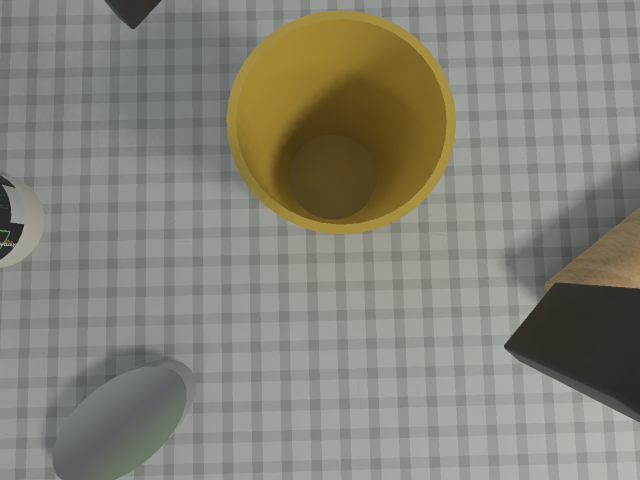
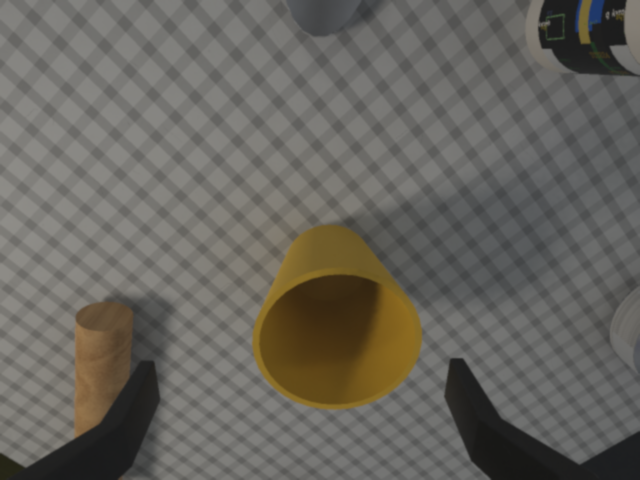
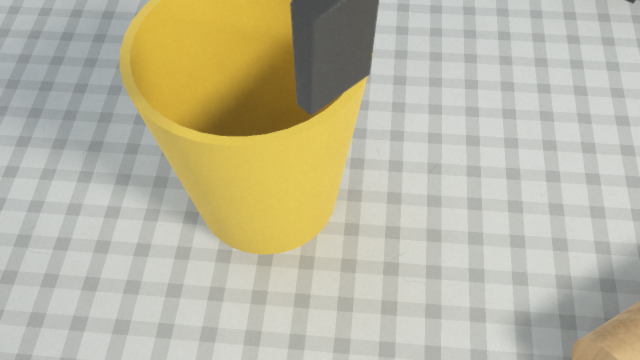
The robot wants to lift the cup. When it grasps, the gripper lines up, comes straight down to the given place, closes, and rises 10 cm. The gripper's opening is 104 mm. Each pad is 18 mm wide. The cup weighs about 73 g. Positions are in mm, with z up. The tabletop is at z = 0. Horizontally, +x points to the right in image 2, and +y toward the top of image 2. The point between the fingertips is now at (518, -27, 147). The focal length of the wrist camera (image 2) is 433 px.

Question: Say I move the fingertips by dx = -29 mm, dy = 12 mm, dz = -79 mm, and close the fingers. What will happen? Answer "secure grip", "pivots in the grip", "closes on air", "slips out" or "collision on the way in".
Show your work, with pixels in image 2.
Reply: Open fingertips: (145, 257) and (348, 257)
Their height above the table: 68 mm
Way in: a finger hits the cup at (363, 270).
Answer: collision on the way in

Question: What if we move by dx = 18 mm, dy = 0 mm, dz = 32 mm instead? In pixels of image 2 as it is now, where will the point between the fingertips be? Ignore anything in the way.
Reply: (364, 452)

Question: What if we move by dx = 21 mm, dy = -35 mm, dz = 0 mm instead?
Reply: (358, 449)

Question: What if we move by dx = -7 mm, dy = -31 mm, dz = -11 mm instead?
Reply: (287, 423)

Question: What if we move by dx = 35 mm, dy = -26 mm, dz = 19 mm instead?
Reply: (406, 476)
